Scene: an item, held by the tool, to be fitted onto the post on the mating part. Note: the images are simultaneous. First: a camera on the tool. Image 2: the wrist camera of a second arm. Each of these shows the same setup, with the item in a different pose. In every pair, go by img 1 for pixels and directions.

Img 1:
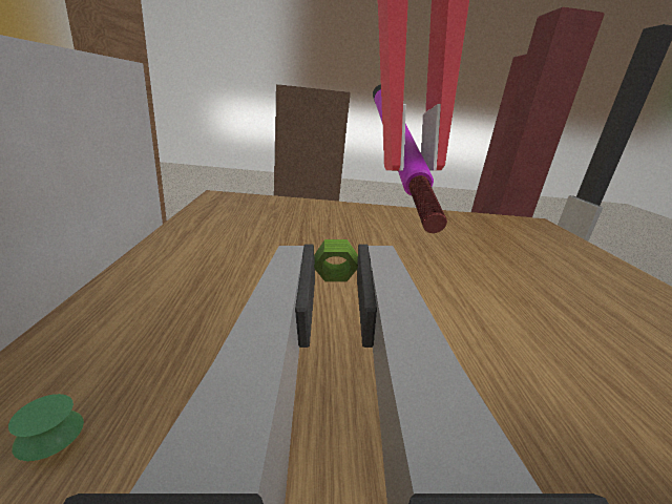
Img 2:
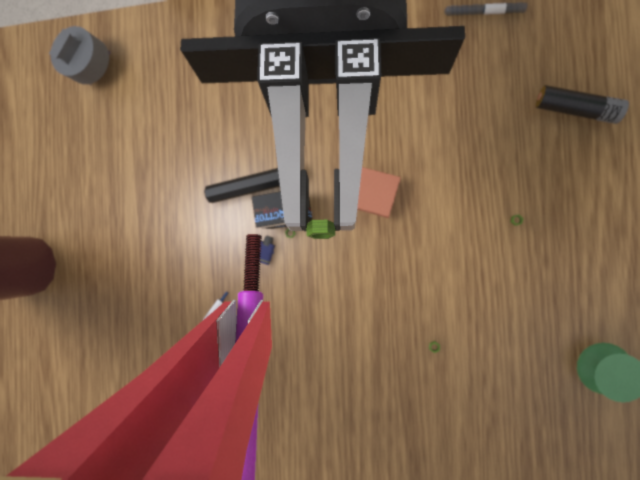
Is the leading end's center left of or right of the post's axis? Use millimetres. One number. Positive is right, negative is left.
-25.3

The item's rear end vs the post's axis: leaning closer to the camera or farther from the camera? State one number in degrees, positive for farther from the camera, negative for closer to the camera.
0

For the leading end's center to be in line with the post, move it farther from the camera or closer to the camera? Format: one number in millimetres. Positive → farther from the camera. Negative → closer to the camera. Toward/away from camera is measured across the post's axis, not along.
-2.1

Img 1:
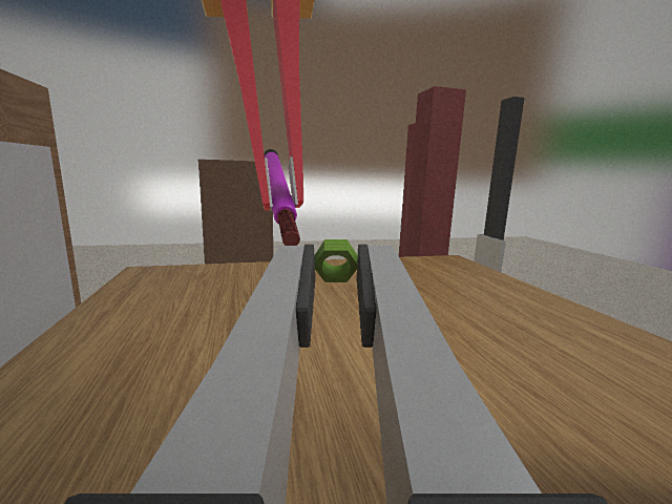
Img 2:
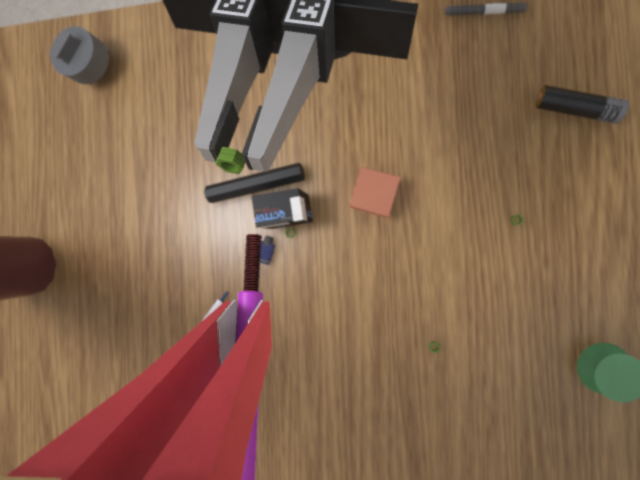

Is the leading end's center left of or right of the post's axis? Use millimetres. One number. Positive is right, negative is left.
10.5

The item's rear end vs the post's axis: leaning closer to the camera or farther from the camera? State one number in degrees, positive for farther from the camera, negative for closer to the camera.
3

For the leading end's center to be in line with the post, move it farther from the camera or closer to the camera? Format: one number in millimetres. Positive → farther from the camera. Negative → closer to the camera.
4.0

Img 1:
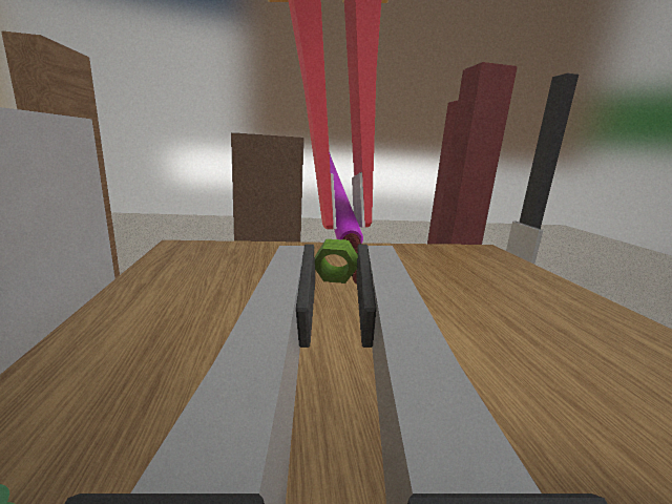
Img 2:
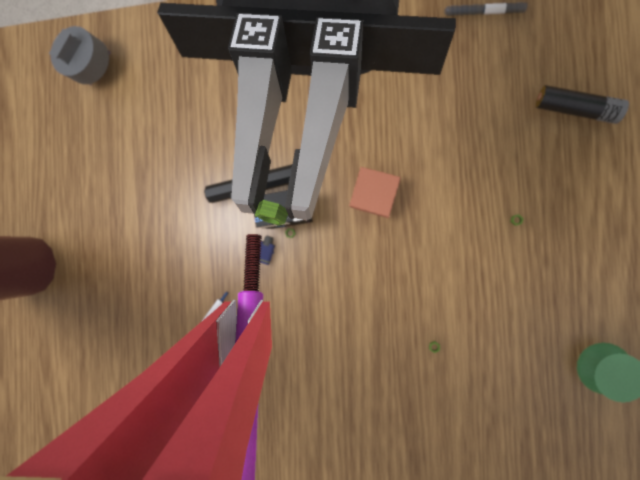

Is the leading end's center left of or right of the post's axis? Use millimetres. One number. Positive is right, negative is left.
-4.9

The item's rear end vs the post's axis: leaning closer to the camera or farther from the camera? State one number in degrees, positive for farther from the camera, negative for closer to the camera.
-5

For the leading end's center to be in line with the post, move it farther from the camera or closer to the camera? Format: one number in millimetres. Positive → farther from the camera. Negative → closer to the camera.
11.4

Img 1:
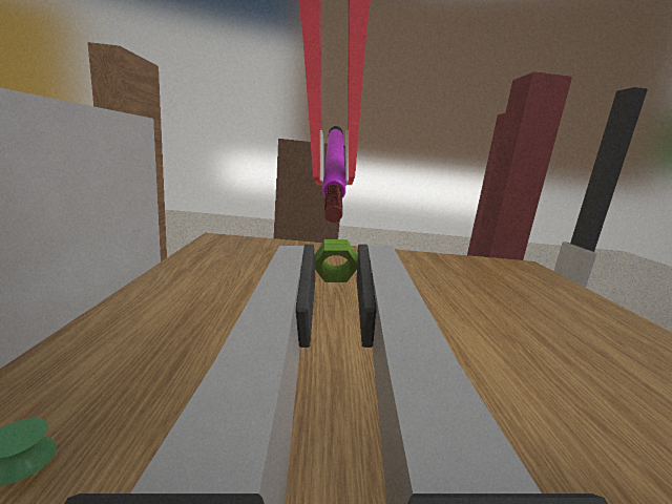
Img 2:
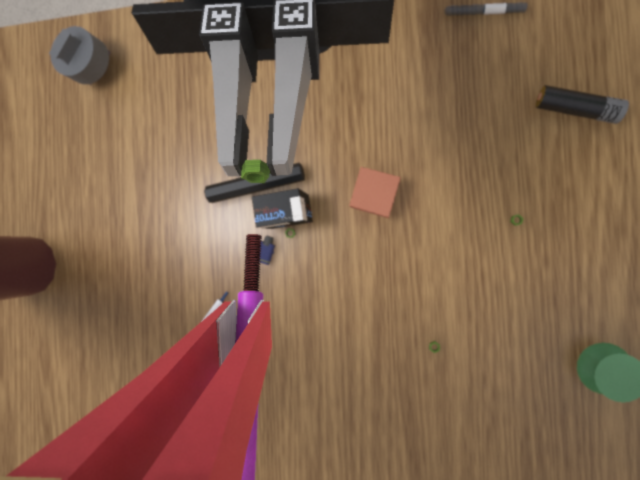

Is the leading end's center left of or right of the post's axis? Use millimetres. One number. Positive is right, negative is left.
1.0

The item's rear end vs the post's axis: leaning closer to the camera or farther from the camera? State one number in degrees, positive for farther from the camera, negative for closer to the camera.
4

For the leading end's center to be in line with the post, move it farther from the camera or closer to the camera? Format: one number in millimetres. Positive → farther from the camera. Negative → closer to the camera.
-0.7

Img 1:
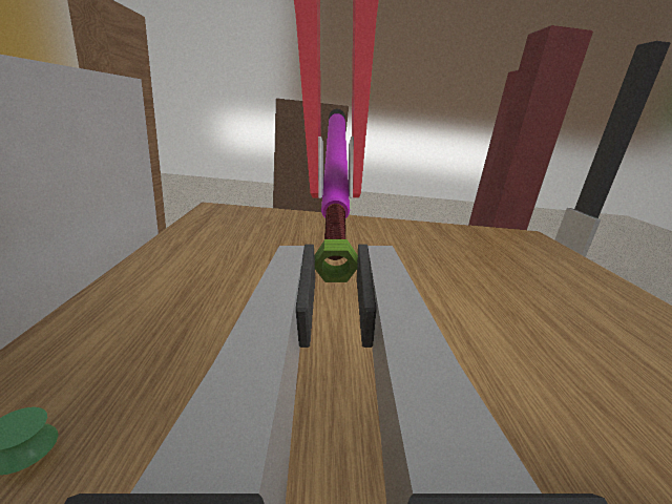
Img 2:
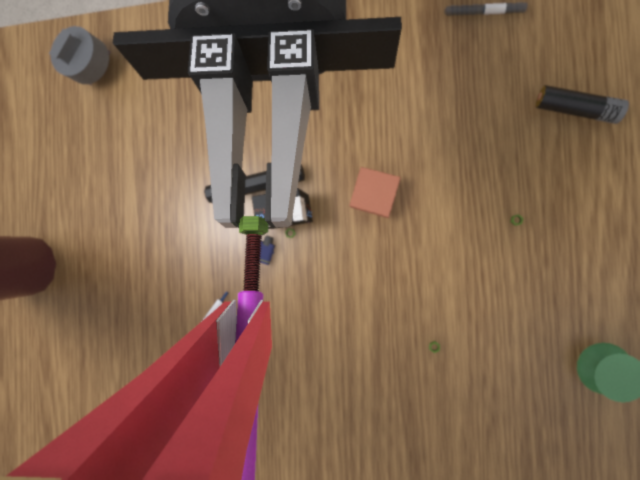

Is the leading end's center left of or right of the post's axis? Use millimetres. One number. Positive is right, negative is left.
0.3

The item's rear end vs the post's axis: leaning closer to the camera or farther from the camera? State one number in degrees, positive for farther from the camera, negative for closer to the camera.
-2

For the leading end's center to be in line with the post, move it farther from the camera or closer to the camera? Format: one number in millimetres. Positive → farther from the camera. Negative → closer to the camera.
-0.1
